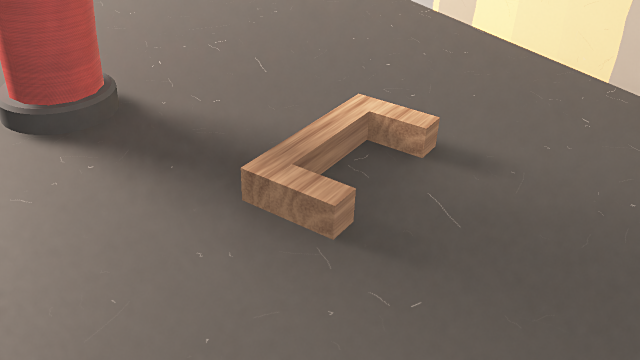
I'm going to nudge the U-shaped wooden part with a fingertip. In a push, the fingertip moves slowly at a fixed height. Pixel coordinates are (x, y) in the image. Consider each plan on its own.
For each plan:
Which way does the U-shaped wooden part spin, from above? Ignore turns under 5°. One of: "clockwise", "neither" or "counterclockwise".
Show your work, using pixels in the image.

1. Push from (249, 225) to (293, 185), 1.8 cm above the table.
Center of mass: (336, 151)
Looking along the push, its line passes 0.1 cm right of the center of mass.
That leaves almost no lever to turn it.
Answer: neither

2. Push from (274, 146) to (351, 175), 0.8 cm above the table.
Center of mass: (336, 151)
Looking along the push, its line passes 1.4 cm right of the center of mass.
Pushing on the right turns it counterclockwise.
Answer: counterclockwise

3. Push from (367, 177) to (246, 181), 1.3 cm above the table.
Center of mass: (336, 151)
Looking along the push, its line passes 3.6 cm left of the center of mass.
Pushing on the left turns it clockwise.
Answer: clockwise

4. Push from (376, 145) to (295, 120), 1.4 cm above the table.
Center of mass: (336, 151)
Looking along the push, its line passes 2.0 cm right of the center of mass.
Pushing on the right turns it counterclockwise.
Answer: counterclockwise

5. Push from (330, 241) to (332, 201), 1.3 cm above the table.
Center of mass: (336, 151)
Looking along the push, its line passes 0.1 cm left of the center of mass.
That leaves almost no lever to turn it.
Answer: neither

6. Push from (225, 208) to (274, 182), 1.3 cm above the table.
Center of mass: (336, 151)
The line of the push goes through the center of mass.
That leaves almost no lever to turn it.
Answer: neither
